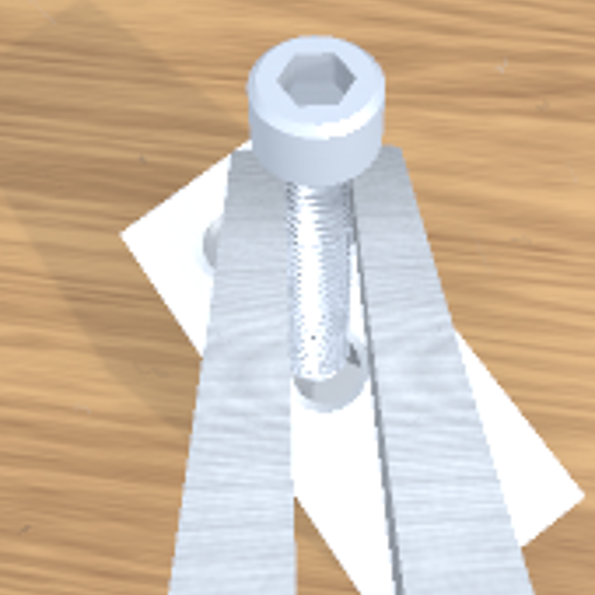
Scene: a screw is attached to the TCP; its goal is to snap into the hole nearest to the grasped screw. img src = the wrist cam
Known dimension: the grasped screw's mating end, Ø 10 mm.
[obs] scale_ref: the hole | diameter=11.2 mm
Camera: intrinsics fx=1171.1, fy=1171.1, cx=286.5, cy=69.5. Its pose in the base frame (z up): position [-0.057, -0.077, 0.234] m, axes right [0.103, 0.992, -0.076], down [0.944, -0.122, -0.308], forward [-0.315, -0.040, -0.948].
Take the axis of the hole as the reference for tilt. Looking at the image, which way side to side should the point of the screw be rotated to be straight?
Right
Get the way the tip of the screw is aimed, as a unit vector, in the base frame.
[0.41, -0.10, -0.91]
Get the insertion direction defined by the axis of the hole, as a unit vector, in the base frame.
[0.08, 0.04, -1.00]
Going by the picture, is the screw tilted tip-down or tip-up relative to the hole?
tip-down
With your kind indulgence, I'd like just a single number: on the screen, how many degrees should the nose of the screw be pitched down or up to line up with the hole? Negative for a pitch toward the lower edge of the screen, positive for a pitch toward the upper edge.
+21°
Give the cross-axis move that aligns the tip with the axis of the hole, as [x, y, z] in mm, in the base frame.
[0.5, 0.2, 0.0]
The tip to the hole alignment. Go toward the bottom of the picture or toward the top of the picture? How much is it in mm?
Down, 1 mm
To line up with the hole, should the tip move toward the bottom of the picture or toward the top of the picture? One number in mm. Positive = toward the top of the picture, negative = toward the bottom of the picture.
-1
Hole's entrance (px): [324, 365]
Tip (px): [315, 352]
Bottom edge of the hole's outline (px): [324, 402]
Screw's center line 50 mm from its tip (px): [316, 139]
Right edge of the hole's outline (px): [359, 365]
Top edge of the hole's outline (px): [323, 330]
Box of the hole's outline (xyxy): [288, 330, 359, 402]
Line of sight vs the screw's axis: 29 degrees
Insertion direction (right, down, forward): [0.13, 0.37, 0.92]
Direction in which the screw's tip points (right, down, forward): [0.02, 0.68, 0.73]
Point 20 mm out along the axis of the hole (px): [310, 346]
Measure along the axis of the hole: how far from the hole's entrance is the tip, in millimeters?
Can't tell exactly from nearly end-on: about 1 to 21 mm. A look from the side would settle it.
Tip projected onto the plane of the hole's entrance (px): [322, 362]
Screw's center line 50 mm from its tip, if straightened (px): [267, 283]
